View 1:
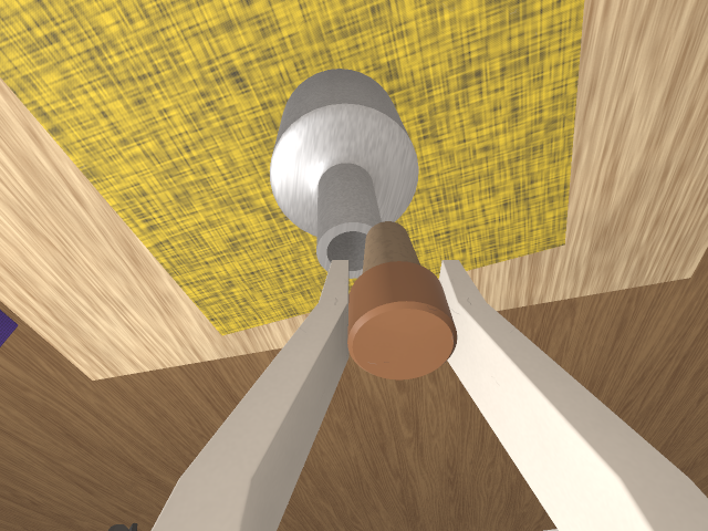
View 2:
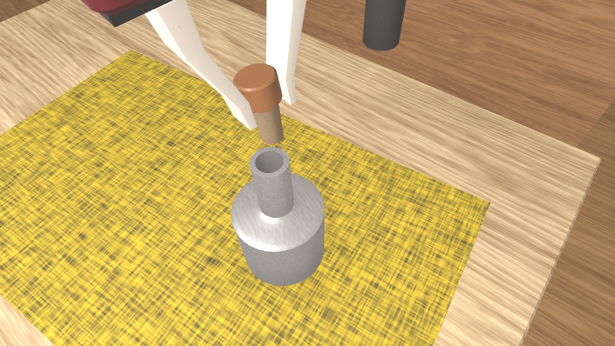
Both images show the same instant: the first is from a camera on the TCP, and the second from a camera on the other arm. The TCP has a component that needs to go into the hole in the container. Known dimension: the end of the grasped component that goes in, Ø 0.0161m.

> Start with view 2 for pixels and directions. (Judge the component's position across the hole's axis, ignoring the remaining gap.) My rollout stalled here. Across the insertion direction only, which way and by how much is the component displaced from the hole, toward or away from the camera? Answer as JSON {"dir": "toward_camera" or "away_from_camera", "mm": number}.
{"dir": "away_from_camera", "mm": 13}

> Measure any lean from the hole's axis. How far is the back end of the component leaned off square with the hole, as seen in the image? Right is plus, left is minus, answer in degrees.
-6°

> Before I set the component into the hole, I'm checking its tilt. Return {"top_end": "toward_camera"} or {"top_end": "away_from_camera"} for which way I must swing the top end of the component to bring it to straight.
{"top_end": "toward_camera"}

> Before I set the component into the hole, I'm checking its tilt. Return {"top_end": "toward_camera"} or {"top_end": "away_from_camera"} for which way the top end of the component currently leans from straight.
{"top_end": "away_from_camera"}

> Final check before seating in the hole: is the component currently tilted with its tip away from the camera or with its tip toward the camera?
It is tilted with its tip 3° toward the camera.

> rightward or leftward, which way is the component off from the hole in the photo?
rightward

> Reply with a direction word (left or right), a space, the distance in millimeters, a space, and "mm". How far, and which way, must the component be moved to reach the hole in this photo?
left 4 mm

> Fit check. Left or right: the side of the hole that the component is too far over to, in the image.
Right
